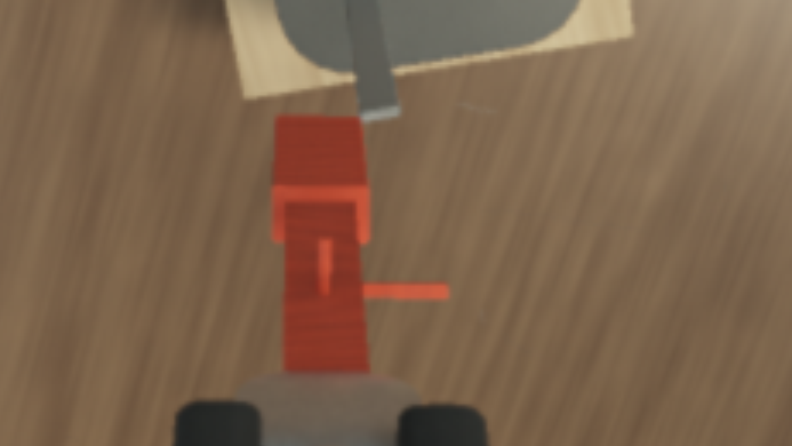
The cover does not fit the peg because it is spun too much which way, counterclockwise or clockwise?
clockwise
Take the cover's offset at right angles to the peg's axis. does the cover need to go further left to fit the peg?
no
